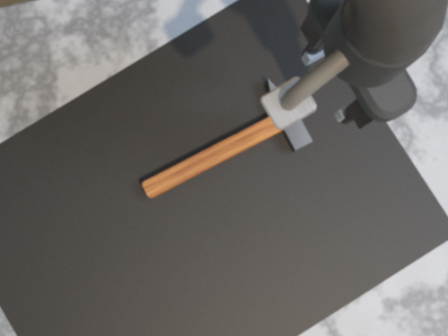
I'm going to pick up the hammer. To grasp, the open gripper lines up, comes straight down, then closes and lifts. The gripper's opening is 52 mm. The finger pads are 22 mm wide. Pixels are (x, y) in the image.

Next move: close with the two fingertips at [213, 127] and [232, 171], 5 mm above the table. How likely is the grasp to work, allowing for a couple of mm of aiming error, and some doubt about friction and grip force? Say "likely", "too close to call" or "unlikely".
likely
